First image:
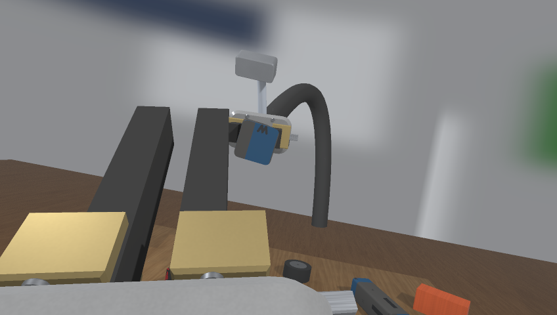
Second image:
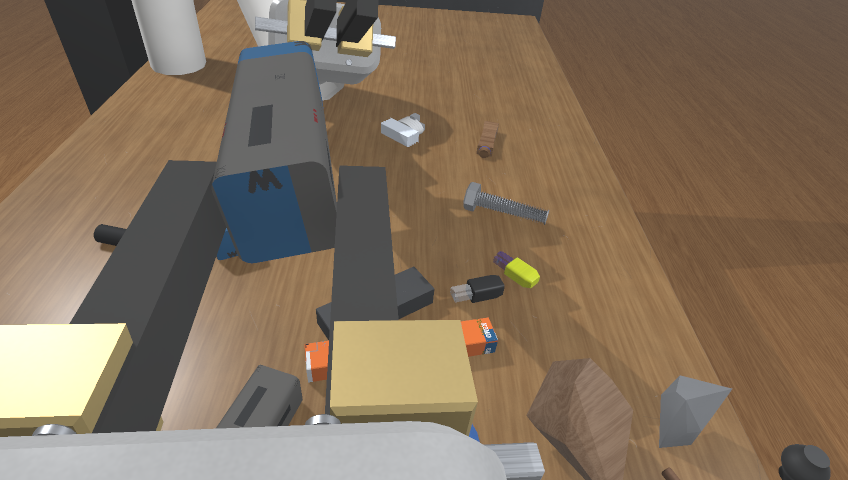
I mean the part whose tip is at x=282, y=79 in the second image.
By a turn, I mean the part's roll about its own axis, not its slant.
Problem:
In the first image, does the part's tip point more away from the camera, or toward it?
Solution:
toward

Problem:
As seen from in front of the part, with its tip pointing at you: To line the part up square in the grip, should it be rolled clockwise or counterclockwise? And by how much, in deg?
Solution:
counterclockwise, 10°
